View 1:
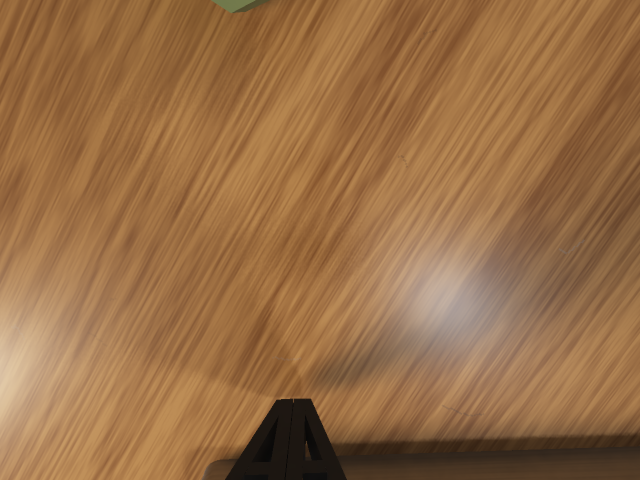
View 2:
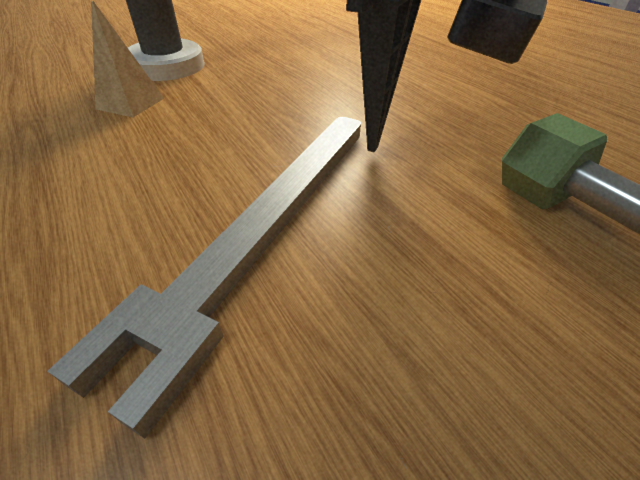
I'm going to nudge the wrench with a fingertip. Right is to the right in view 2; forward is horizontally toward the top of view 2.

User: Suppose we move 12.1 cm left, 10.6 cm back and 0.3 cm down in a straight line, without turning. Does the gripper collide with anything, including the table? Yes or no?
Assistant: Yes
